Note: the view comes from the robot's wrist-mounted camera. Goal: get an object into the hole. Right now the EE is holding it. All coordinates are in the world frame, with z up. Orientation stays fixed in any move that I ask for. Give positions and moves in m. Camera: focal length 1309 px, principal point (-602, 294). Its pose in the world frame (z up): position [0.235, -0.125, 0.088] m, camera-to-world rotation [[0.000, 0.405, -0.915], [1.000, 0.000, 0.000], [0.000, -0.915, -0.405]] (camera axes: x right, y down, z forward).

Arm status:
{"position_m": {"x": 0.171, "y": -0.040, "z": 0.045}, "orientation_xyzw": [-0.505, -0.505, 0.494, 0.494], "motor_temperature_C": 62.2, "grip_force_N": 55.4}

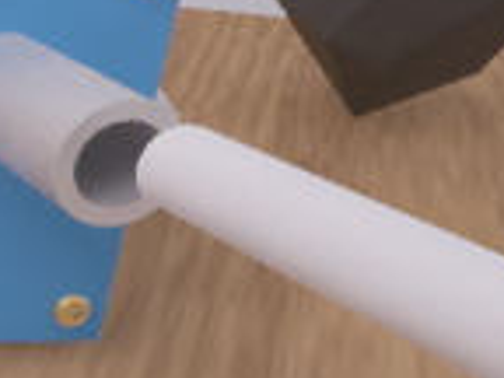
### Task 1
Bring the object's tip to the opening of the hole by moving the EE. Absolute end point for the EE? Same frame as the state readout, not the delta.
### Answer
{"x": 0.160, "y": -0.040, "z": 0.042}
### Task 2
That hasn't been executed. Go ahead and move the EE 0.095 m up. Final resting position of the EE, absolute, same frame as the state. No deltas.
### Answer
{"x": 0.171, "y": -0.040, "z": 0.140}
